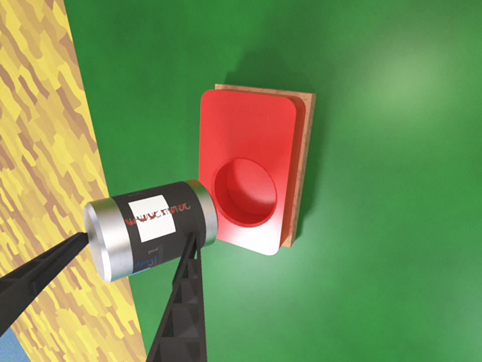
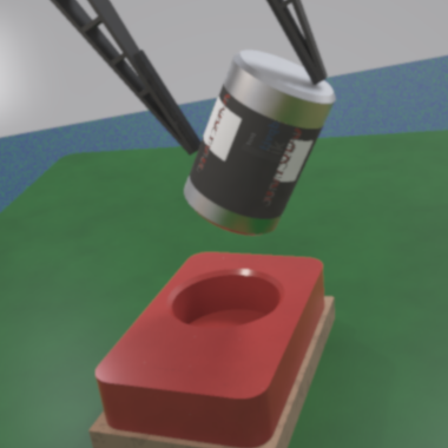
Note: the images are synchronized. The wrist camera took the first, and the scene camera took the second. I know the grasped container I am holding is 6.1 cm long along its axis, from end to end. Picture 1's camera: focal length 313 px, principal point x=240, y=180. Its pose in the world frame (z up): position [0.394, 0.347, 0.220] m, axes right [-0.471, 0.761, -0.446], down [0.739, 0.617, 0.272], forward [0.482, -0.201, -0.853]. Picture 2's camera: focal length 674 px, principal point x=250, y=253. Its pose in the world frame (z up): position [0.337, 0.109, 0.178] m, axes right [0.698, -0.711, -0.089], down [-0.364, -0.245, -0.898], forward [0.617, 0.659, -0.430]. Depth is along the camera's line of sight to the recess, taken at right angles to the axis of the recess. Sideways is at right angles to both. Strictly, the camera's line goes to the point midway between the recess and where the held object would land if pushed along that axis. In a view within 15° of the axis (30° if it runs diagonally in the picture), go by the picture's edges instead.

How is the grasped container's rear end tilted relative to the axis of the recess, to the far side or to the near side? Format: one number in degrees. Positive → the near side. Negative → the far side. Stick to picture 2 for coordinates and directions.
7
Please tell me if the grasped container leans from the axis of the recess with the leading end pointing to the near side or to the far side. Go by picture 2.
Far side
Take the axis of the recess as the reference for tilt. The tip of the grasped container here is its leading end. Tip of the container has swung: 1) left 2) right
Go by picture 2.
1
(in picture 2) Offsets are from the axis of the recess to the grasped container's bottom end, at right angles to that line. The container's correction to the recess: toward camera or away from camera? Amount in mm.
Away from camera, 3 mm.
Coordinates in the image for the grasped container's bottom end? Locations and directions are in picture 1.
x=201, y=211
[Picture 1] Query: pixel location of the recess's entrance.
x=242, y=193
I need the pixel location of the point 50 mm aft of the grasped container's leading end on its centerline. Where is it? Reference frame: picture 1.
x=115, y=237
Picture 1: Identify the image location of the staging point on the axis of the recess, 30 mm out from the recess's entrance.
x=220, y=208
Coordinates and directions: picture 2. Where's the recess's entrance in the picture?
x=225, y=296
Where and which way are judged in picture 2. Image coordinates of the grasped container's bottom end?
x=229, y=209
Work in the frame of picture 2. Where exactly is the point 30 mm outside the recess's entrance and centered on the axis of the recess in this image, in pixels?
x=218, y=234
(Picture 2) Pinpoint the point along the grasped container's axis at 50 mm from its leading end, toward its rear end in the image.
x=276, y=98
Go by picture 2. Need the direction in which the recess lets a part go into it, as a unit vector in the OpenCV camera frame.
[0.09, 0.90, 0.43]
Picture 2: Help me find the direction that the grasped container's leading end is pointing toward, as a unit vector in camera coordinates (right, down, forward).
[-0.36, 0.80, 0.47]
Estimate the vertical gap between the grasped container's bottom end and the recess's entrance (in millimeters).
42 mm
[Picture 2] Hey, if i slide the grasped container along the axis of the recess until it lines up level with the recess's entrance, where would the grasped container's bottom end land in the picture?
x=239, y=297
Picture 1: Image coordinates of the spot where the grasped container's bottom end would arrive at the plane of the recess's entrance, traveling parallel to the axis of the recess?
x=234, y=190
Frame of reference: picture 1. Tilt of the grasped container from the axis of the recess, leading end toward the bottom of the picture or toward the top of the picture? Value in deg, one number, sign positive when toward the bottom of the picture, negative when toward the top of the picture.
15
